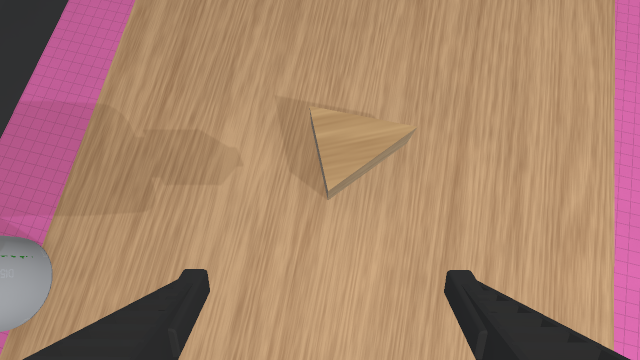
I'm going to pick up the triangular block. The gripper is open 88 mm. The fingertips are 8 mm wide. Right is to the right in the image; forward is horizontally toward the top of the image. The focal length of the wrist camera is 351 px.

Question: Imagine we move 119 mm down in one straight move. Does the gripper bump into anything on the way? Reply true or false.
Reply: false

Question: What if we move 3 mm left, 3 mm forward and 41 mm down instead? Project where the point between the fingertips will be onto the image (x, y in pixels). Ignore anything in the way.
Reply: [320, 271]

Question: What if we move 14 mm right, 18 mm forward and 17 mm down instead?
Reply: [358, 235]
